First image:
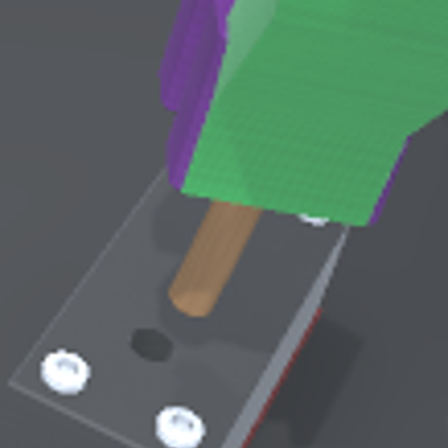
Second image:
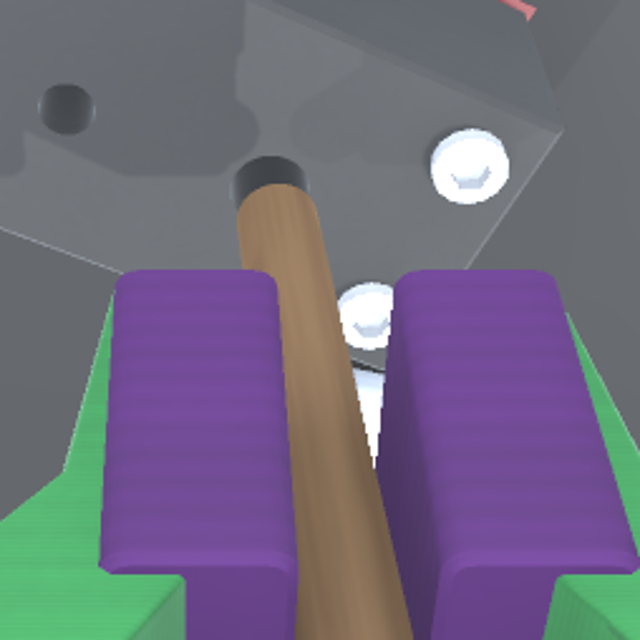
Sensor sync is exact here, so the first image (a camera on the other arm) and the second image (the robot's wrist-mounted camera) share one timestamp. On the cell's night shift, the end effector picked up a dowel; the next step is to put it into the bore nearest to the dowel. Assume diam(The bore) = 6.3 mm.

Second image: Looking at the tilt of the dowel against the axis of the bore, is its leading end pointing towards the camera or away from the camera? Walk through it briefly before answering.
If it were straight, the dowel would be seen about 33° from end-on
It's seen about 29° from end-on
Its tail end leans 33 - 29 = 4° towards the camera, so its leading end points away from the camera
Answer: away
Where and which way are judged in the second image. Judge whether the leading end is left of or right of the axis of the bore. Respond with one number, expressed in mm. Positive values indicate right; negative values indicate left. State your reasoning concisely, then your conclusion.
Leading end at (276, 218), bore at (269, 190)
Gap along the axis ≈ 8.4 mm
Pushed straight in, it lands at (272, 158)
Its miss has a component of 4.6 px right
Scale that way ≈ 12.71 px/mm
Offset = 4.6 / 12.71 = 0.4 mm
Answer: 0.4
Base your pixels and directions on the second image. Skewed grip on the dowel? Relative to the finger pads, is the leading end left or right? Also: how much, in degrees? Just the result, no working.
2 deg left
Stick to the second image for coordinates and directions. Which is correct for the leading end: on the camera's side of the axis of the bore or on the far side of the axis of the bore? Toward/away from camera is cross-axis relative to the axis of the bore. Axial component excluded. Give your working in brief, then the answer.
The second image: leading end at (276, 218), bore at (269, 190)
The first image: leading end at (190, 301), bore at (151, 344)
Let g be the gap along the axis, d the offset away from the second image's camera, and s the offset to the right in the second image
s ≈ 0.4 mm
In the second image it looks 2.1 mm out along the axis: 0.54 g + 0.84 d = 2.1
In the first image it looks 6.9 mm out along the axis: 0.77 g - 0.23 d - 0.59 s = 6.9
Solving: g = 8.4 mm, d = -2.9 mm
Answer: camera's side
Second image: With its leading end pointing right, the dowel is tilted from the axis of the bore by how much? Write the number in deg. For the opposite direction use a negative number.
-3
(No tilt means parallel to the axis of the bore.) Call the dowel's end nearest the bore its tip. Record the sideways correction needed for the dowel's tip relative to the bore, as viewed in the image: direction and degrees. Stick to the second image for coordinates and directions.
Right, 3°
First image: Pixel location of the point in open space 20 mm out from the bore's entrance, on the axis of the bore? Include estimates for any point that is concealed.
(192, 227)
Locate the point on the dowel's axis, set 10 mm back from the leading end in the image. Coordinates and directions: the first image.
(217, 245)
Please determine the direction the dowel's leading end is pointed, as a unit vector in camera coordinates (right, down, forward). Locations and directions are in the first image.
[-0.32, 0.79, 0.53]
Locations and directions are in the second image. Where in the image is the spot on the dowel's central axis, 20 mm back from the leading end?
(304, 368)
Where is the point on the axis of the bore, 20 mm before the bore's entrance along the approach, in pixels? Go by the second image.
(281, 344)
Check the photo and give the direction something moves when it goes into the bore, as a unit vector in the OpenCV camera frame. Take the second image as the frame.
[0.00, -0.65, 0.76]
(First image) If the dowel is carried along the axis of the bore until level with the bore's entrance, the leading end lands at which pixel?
(173, 349)
